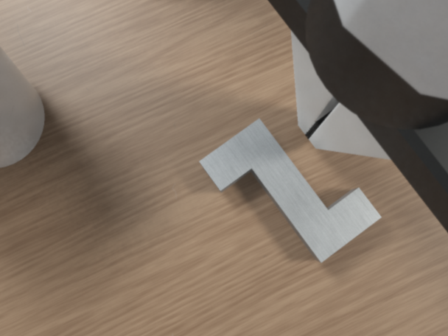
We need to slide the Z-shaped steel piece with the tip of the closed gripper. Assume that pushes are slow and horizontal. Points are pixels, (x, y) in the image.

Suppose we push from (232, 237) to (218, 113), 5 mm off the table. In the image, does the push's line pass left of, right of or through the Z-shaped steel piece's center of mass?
Left of it

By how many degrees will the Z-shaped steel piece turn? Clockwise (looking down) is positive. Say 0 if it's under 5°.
43
